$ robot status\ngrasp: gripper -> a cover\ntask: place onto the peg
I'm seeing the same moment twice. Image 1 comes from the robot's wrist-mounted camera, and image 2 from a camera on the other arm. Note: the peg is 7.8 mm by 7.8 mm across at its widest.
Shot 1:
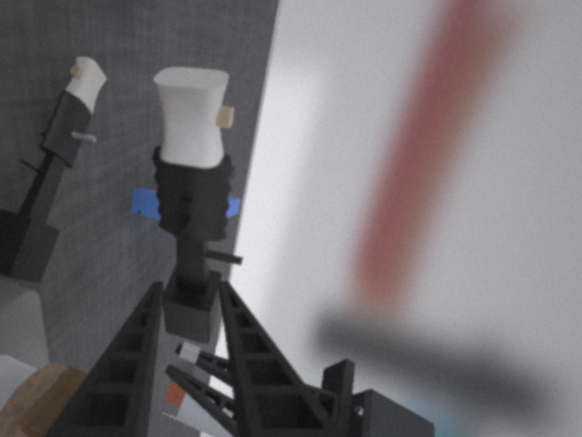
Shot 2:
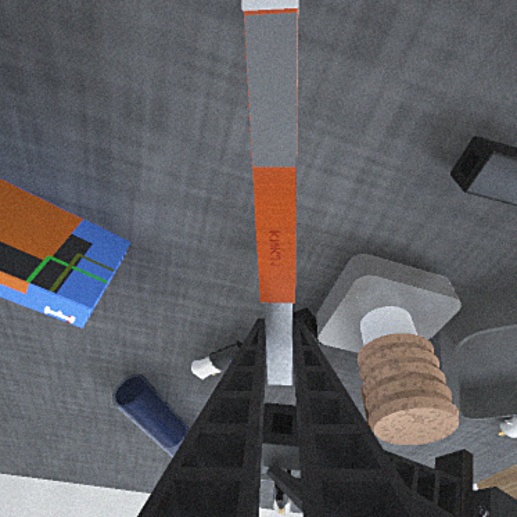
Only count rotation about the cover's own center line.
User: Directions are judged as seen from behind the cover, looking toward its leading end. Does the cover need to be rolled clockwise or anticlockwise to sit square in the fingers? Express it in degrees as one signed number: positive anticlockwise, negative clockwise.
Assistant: 18

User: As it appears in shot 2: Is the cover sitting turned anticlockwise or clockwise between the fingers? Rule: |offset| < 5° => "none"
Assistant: Anticlockwise

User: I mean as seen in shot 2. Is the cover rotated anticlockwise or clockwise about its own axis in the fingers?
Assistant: Anticlockwise

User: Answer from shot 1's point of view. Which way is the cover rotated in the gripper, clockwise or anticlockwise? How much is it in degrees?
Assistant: 18° clockwise
